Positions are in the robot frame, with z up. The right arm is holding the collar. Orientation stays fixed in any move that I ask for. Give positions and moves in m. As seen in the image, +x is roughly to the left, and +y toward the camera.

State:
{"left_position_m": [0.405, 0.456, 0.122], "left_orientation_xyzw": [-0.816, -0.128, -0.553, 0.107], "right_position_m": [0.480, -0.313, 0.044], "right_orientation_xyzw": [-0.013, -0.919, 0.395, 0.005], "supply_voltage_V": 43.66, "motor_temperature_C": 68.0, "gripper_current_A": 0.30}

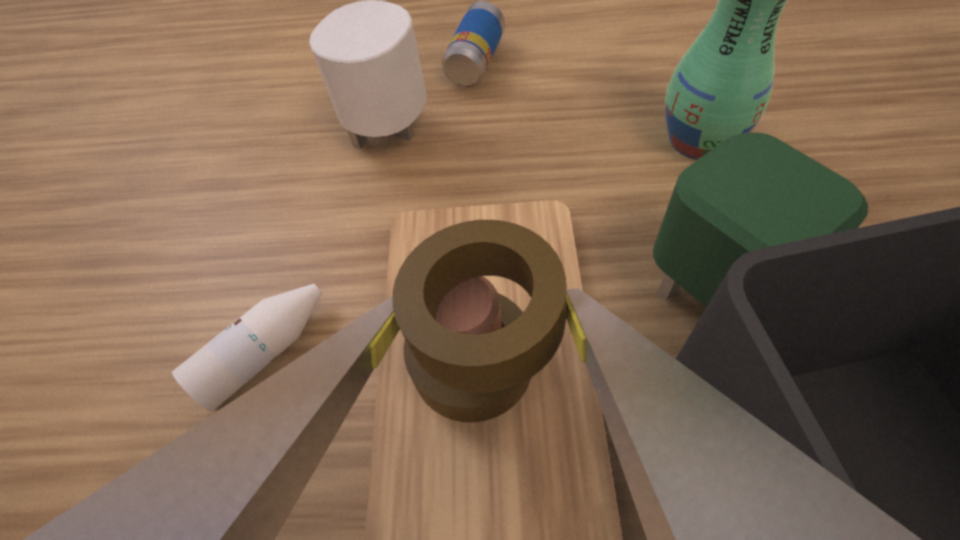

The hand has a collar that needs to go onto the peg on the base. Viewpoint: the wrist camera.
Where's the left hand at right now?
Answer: [0.405, 0.456, 0.122]

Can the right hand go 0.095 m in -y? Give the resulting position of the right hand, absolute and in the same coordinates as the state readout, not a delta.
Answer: [0.480, -0.408, 0.044]
